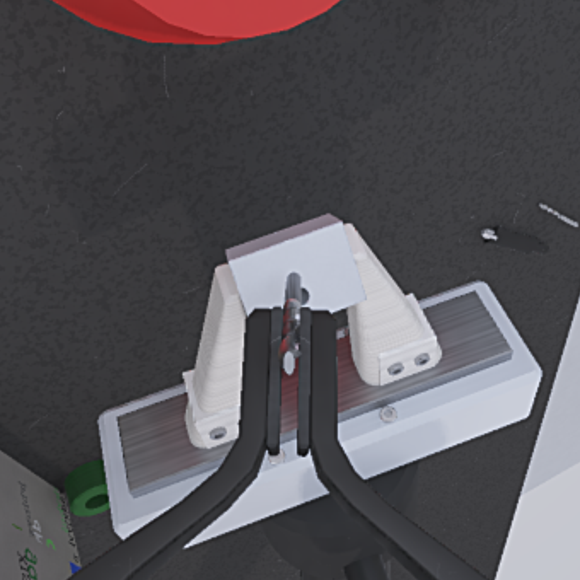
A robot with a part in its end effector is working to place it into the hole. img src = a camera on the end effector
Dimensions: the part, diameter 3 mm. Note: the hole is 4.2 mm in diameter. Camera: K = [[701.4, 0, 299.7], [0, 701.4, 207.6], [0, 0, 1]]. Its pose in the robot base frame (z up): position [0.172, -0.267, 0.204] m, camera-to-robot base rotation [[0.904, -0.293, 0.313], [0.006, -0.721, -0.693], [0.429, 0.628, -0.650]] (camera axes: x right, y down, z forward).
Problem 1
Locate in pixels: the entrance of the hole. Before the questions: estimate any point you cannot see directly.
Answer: (299,296)

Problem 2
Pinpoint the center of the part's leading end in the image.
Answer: (293,279)

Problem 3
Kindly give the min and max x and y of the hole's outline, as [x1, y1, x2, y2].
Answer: [290, 287, 309, 306]

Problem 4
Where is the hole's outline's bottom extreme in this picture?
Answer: (299,306)

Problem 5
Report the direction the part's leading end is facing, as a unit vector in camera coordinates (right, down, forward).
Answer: [0.00, -0.10, 0.99]

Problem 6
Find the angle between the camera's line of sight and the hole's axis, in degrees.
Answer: 15

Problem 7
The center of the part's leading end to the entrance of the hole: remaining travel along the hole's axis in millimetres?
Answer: 11 mm

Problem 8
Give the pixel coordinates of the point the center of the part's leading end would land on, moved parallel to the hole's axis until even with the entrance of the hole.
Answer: (287,269)

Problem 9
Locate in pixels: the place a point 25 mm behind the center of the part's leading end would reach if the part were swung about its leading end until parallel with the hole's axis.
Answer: (313,309)

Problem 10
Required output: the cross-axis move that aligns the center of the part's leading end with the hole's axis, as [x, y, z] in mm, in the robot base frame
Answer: [1.0, -5.0, 4.3]

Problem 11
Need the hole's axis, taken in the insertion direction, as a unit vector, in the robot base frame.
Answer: [0.21, -0.61, -0.76]

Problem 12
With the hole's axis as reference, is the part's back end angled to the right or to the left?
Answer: left

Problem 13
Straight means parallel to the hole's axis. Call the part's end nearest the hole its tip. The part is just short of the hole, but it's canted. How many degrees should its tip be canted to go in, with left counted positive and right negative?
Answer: +8°

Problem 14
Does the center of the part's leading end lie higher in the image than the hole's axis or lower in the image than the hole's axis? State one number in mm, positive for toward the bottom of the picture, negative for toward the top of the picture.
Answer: -6

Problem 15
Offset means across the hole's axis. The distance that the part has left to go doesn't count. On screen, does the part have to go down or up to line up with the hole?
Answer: Down
